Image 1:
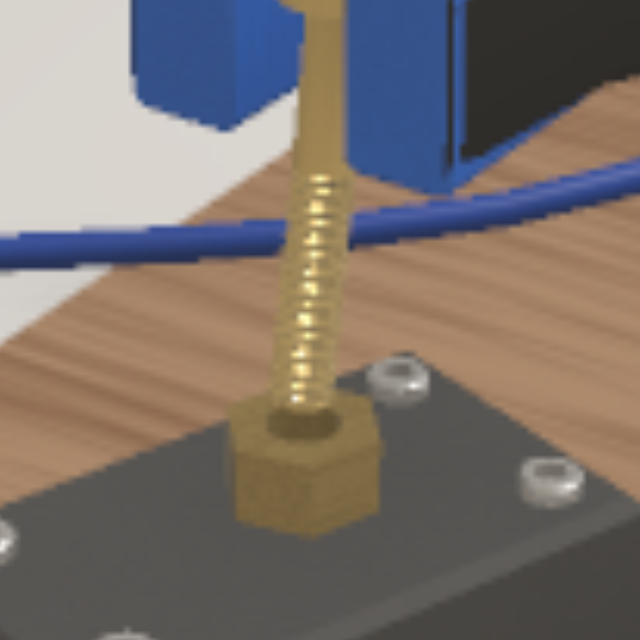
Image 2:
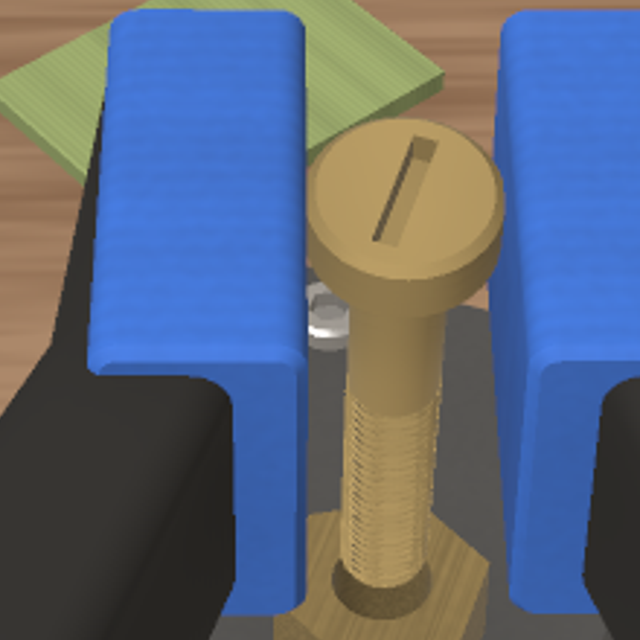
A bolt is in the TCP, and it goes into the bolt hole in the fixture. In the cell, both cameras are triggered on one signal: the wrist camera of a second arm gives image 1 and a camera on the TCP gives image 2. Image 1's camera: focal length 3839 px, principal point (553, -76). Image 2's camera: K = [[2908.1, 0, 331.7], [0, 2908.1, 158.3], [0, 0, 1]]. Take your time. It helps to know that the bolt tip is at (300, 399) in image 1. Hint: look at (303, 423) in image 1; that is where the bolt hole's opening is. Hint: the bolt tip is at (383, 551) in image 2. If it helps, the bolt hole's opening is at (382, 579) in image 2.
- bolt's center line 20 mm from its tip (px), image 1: (326, 144)
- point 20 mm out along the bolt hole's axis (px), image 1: (303, 183)
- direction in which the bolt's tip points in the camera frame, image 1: [-0.11, 0.96, 0.25]
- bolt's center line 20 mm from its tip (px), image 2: (395, 358)
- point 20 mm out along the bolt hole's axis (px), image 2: (390, 339)
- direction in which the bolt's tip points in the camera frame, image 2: [-0.02, 0.60, 0.80]
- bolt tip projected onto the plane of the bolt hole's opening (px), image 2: (382, 575)
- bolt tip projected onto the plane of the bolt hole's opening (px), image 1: (300, 424)
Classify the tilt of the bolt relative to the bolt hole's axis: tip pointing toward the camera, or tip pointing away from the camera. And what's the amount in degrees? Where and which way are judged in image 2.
away, 10°
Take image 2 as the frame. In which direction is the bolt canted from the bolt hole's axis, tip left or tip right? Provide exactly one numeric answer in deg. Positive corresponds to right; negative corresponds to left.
-1
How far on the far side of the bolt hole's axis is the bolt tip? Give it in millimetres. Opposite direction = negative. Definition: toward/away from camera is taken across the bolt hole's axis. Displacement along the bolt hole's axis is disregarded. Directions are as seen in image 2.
0.3
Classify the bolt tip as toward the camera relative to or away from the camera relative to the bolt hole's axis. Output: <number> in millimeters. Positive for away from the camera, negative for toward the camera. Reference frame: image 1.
-0.2
